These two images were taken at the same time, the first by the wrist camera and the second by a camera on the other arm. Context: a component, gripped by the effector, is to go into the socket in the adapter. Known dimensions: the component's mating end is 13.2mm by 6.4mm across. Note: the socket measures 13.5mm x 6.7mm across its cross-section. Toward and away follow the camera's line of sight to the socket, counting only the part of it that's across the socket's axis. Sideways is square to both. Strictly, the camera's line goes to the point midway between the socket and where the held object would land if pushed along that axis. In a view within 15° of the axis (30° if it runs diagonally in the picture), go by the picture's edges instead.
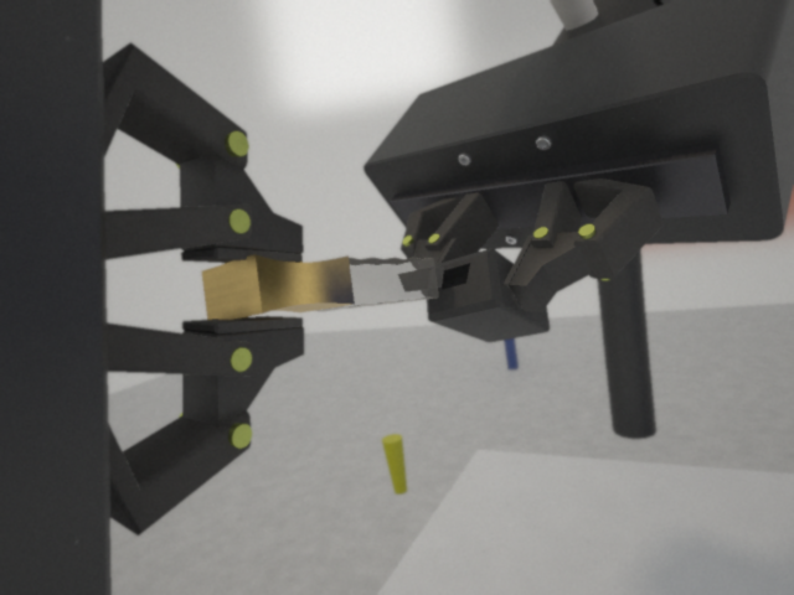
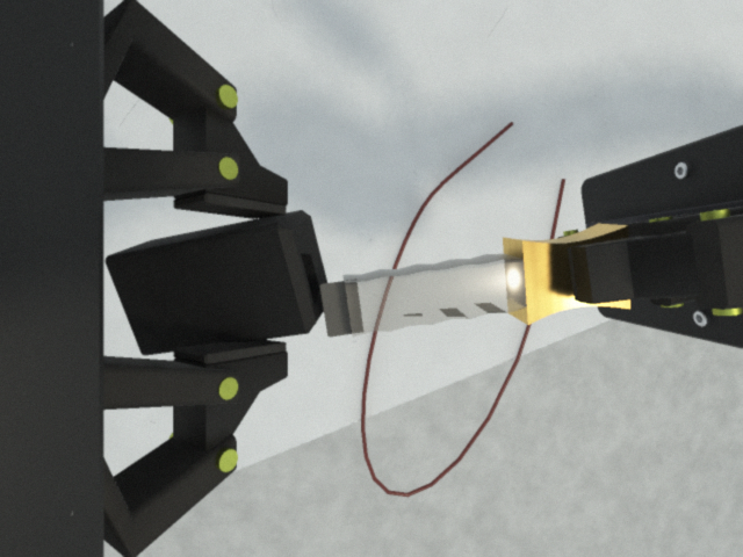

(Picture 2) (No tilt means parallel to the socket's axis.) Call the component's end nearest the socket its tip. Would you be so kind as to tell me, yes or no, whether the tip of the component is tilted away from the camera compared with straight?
No

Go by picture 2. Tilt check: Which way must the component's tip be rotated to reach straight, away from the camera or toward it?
The tip must be rotated 17.0° away from the camera.

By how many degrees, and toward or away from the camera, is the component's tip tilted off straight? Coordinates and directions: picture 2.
17.0 degrees, toward the camera.

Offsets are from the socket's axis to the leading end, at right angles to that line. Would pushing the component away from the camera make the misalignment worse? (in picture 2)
Yes

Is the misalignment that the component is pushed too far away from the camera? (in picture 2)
Yes

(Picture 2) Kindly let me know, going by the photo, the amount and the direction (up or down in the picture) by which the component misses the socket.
Down, 8.2 mm
